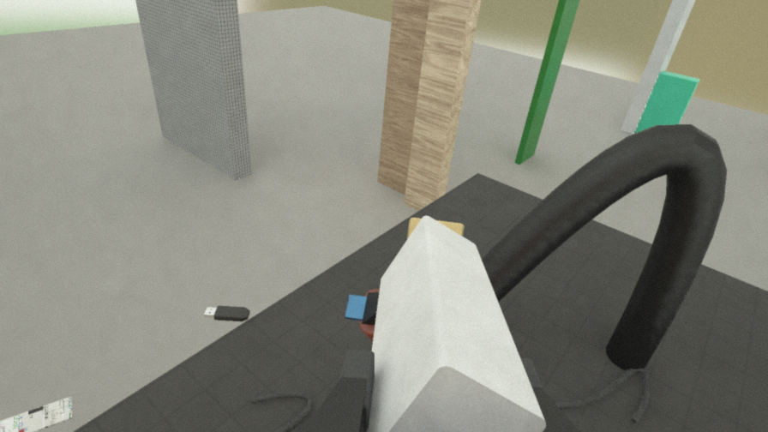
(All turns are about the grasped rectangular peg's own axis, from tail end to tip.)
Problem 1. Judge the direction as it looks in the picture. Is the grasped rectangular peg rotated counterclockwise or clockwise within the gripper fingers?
clockwise
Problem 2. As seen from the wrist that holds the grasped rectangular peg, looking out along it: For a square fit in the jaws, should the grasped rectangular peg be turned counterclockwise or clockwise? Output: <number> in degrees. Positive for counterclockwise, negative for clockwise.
31
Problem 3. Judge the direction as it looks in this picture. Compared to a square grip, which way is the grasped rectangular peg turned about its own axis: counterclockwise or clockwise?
clockwise
